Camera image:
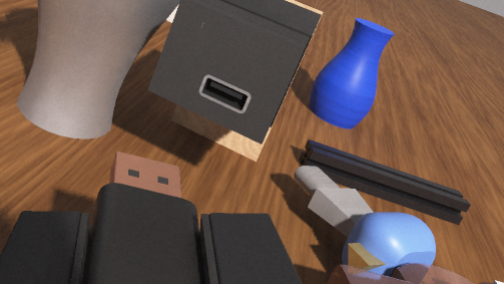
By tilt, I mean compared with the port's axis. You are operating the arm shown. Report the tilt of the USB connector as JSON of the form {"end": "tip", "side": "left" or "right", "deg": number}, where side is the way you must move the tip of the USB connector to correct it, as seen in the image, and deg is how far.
{"end": "tip", "side": "right", "deg": 20}
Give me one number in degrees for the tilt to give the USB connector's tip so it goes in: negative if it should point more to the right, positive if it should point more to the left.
-20°
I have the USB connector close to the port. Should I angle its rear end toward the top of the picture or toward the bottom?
Top
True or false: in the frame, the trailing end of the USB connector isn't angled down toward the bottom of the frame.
False
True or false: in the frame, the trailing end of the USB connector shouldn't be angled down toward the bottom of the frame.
True
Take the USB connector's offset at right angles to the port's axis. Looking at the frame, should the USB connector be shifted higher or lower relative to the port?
Lower
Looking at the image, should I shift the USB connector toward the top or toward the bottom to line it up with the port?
Shift it toward the bottom of the image.
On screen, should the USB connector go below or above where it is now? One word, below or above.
below
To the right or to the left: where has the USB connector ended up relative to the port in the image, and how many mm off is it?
To the left, 2 mm
